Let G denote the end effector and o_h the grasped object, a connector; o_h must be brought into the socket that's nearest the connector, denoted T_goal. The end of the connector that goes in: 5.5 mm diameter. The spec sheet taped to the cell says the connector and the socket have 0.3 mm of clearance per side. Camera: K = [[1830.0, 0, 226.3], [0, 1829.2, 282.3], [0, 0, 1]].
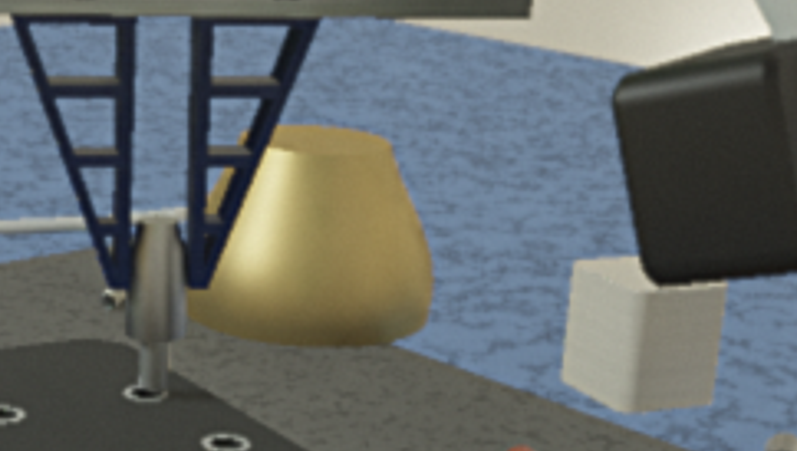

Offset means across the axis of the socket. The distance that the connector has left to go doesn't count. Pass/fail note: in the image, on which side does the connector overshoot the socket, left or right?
Right

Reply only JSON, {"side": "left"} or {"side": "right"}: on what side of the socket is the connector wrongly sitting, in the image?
{"side": "right"}

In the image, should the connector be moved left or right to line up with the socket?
Left
